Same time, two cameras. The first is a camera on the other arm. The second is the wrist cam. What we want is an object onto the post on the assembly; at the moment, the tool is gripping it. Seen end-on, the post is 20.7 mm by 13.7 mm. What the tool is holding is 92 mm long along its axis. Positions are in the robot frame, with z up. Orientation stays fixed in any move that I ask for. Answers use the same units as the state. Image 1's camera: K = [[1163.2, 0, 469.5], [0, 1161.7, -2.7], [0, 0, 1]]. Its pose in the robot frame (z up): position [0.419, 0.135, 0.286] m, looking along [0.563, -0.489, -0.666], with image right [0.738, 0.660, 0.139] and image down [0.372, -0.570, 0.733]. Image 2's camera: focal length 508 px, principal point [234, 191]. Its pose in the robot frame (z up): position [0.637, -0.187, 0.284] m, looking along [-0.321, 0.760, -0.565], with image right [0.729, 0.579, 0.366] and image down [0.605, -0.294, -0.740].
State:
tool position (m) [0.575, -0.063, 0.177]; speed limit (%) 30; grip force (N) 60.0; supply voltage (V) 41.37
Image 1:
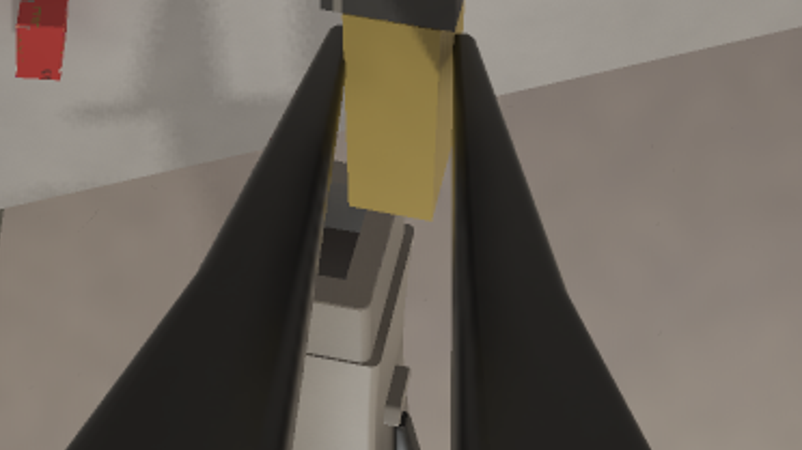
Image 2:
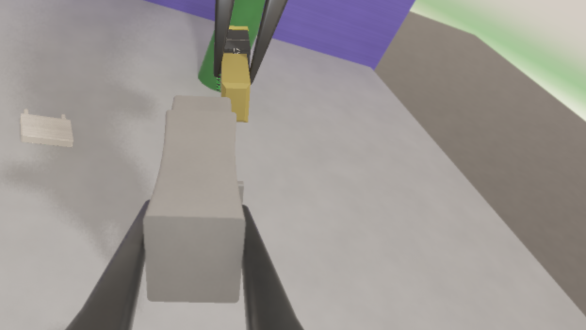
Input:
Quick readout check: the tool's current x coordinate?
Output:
0.575 m
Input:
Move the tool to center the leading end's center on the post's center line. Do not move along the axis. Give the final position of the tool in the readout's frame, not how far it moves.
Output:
[0.586, -0.054, 0.184]
